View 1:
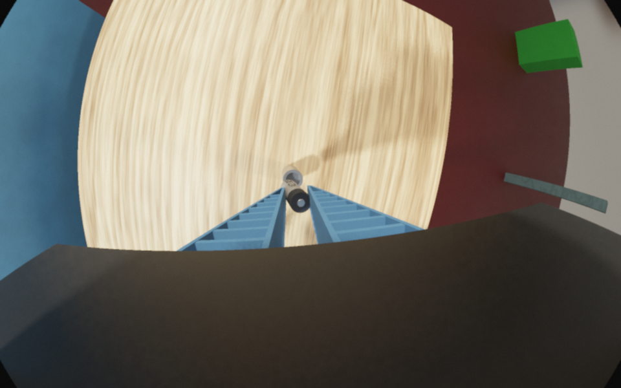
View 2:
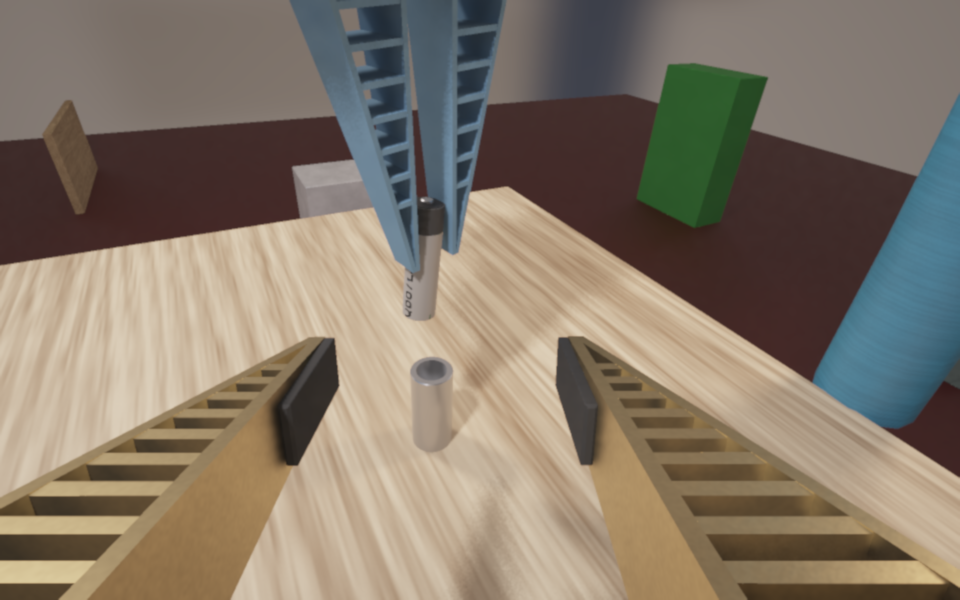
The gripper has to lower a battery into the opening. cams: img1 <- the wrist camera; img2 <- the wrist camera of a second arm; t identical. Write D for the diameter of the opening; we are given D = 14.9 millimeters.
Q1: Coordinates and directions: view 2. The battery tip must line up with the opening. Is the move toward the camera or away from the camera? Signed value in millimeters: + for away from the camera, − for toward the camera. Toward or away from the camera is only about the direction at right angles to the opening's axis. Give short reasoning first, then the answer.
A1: Tip at (418, 312), opening at (431, 370)
Gap along the axis ≈ 36.6 mm
Pushed straight in, it lands at (420, 376)
Its miss has a component of 5.9 px toward the camera
Scale that way ≈ 1.41 px/mm
Offset = 5.9 / 1.41 = 4.2 mm
Final answer: 4.2
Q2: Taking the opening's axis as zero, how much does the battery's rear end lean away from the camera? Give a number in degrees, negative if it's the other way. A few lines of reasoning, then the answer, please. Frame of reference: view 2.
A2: Tip at (418, 312)
50 mm back along its center line: (427, 202)
If it were straight, that would be at (416, 204)
The difference has a component of 2.9 px away from the camera
At about 1.01 px/mm, that's 2.9 / 1.01 = 2.9 mm
Its rear end leans asin(2.9 / 50) = 3° that way, so its tip points toward the camera
Final answer: 3
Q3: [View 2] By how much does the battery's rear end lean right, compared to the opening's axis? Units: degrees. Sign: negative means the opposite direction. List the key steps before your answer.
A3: Tip at (418, 312)
50 mm back along its center line: (427, 202)
If it were straight, that would be at (416, 204)
The difference has a component of 10.8 px right
At about 2.63 px/mm, that's 10.8 / 2.63 = 4.1 mm
Its rear end leans asin(4.1 / 50) = 5° that way, so its tip points left
Final answer: 5
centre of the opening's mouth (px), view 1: (293, 179)
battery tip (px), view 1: (288, 187)
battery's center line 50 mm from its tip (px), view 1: (300, 202)
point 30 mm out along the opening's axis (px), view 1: (295, 185)
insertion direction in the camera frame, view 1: [-0.16, -0.23, 0.96]
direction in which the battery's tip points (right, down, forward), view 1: [-0.25, -0.22, 0.94]
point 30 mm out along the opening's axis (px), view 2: (431, 319)
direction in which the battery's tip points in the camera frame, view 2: [-0.11, 0.87, 0.48]
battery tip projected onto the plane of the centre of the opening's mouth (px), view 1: (286, 180)
